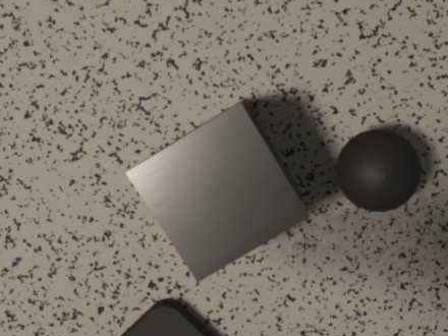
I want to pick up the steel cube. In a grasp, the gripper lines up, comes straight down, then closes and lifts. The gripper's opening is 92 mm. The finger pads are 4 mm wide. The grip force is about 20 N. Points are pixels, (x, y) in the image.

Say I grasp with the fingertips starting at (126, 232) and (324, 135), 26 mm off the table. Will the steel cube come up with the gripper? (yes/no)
yes
